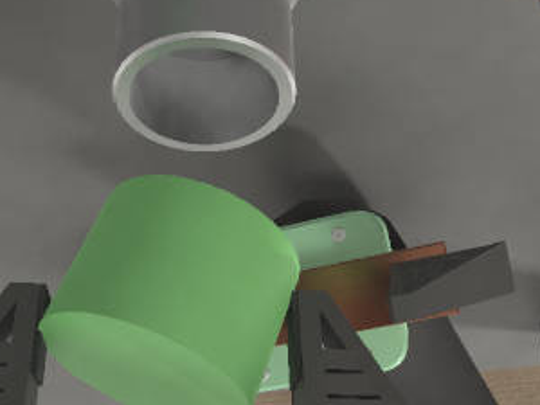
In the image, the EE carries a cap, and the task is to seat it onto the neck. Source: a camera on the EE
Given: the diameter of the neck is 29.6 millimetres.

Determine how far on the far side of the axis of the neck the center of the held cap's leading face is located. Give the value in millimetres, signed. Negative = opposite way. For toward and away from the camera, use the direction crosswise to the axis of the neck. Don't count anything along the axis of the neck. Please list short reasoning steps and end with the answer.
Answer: Leading end at (201, 243), neck at (204, 100)
Gap along the axis ≈ 19.0 mm
Pushed straight on, it lands at (202, 148)
Its miss has a component of 47.7 px further from the camera
Scale that way ≈ 3.62 px/mm
Offset = 47.7 / 3.62 = 13.2 mm
Final answer: 13.2
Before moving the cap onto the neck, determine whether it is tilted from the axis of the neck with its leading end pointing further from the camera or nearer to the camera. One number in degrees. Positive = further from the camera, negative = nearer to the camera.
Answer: 5
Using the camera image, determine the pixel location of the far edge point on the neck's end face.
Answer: (203, 151)
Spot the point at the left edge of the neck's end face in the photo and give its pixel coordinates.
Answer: (116, 99)
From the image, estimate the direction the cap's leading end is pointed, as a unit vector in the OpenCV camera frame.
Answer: [0.34, -0.80, 0.49]
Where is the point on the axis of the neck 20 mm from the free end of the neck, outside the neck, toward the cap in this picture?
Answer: (203, 207)
